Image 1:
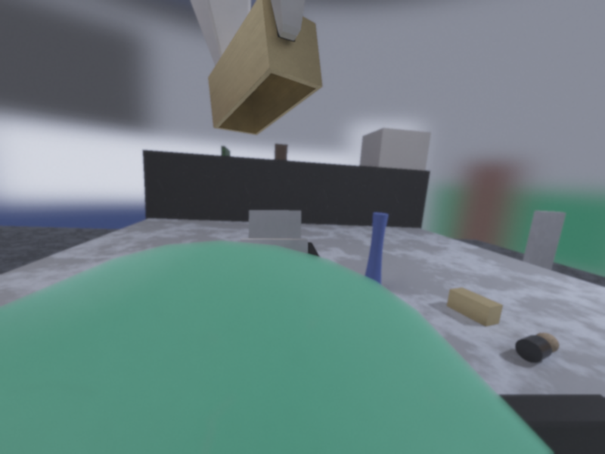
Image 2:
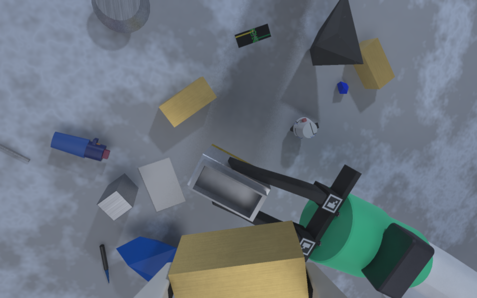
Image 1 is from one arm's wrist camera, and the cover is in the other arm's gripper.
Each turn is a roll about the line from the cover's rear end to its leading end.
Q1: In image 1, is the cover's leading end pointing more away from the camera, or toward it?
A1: Toward
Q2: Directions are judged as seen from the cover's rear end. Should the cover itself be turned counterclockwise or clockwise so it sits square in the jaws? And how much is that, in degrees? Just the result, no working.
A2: Clockwise, 9 degrees
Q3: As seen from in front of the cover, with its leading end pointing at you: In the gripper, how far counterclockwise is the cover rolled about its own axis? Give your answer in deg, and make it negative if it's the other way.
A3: -9
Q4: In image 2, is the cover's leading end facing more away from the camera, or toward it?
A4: Away
